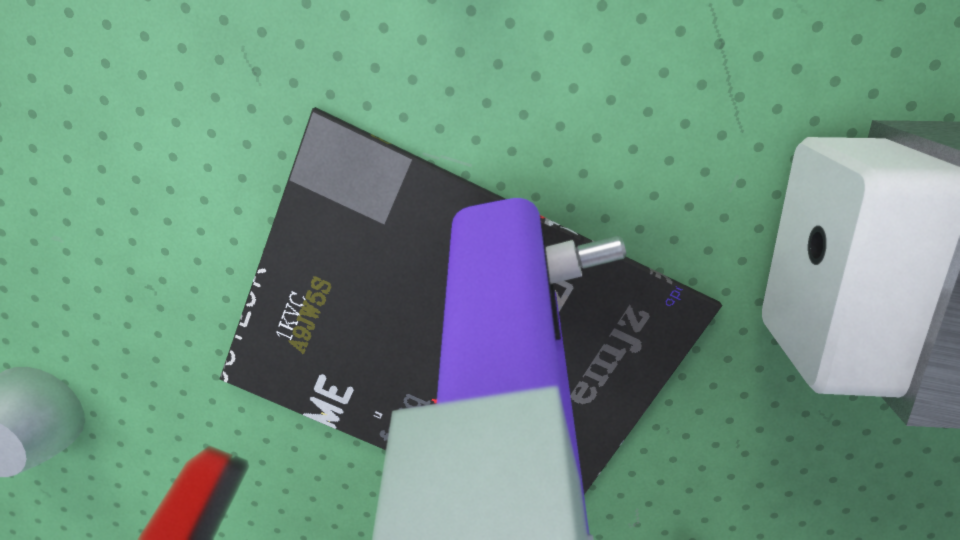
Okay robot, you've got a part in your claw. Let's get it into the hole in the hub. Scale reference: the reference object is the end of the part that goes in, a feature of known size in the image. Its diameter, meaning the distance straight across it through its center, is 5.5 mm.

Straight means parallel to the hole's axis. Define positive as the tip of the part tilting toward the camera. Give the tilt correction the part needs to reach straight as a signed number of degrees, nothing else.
-7
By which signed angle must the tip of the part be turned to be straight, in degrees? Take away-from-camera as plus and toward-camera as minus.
+7°
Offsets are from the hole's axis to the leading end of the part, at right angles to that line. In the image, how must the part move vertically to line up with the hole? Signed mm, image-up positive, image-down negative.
+2 mm
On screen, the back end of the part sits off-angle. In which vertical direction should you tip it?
Up
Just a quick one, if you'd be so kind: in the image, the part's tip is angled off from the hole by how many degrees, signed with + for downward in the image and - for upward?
-16°
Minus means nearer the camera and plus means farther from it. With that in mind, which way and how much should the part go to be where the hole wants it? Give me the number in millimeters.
-3 mm
